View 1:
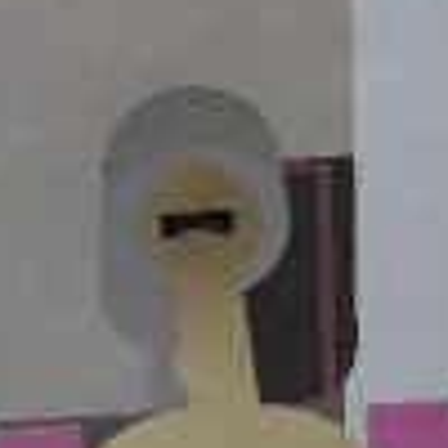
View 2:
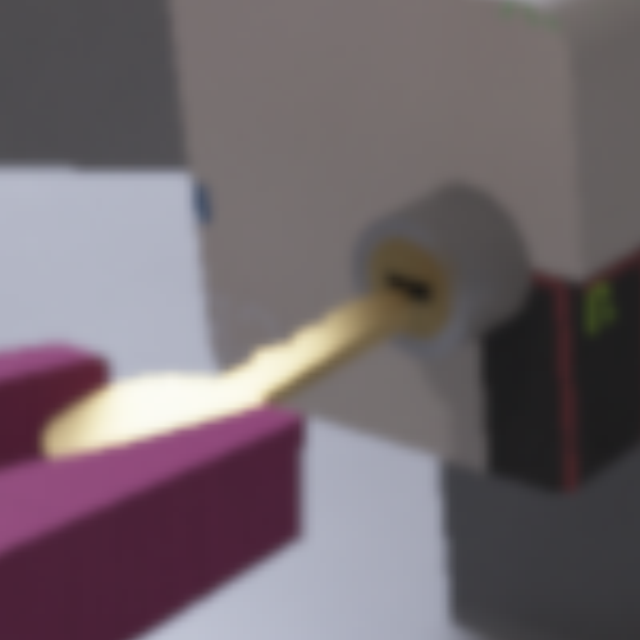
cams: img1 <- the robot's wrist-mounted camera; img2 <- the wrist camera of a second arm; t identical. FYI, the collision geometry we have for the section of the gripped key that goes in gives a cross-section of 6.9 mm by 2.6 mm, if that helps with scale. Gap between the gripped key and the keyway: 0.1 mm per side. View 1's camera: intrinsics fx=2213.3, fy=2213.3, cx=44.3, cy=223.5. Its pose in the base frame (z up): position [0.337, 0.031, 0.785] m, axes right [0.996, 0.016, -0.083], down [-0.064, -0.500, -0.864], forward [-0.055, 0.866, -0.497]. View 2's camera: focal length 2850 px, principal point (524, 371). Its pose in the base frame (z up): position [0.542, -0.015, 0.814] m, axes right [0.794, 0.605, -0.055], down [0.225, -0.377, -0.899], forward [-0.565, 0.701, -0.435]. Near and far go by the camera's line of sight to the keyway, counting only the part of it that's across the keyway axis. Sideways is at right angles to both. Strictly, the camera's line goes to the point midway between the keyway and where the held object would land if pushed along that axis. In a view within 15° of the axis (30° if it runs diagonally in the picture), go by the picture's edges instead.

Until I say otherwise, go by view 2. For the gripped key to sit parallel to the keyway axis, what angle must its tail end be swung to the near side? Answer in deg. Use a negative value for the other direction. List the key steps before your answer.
Tip at (401, 301)
30 mm back along its center line: (232, 400)
If it were straight, that would be at (228, 398)
The difference has a component of 2.2 px to the near side
At about 5.76 px/mm, that's 2.2 / 5.76 = 0.4 mm
Its tail end leans asin(0.4 / 30) = 1° that way, so its tip points to the far side
Answer: -1

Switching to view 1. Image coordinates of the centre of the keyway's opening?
(197, 224)

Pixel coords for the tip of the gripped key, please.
(198, 241)

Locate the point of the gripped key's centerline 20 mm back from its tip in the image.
(211, 355)

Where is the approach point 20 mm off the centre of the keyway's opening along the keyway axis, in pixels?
(207, 336)

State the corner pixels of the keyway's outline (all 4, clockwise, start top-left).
(159, 214), (233, 209), (235, 234), (161, 239)

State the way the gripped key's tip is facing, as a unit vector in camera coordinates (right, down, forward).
[0.00, -0.50, 0.87]

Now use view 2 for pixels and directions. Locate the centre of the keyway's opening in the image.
(409, 288)

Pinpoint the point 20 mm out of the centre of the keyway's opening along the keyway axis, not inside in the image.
(297, 351)

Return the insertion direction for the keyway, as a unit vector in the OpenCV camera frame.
[0.61, -0.38, 0.70]

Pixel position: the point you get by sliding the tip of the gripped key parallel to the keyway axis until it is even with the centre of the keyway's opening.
(409, 296)

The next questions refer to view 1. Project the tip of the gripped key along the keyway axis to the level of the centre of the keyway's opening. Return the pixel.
(197, 233)
